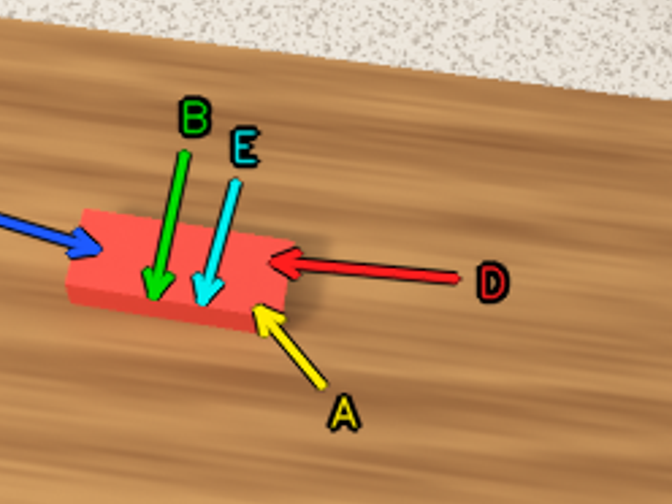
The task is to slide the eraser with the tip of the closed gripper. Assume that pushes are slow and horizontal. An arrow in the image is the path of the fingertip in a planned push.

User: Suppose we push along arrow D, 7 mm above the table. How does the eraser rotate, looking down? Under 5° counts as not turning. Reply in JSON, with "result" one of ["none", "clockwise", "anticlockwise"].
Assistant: {"result": "none"}
